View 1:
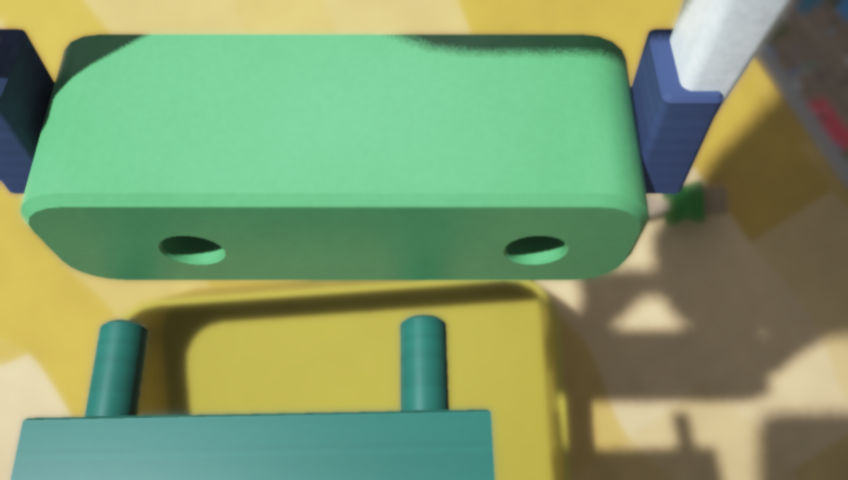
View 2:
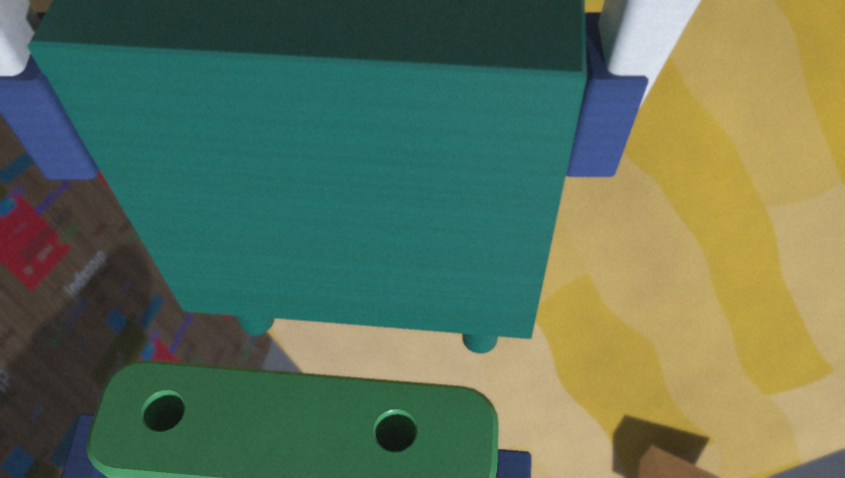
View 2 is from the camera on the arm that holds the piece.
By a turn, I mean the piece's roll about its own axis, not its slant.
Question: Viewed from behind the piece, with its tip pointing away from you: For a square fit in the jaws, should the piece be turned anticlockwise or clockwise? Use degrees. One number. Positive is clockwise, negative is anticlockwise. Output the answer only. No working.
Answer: -6.4
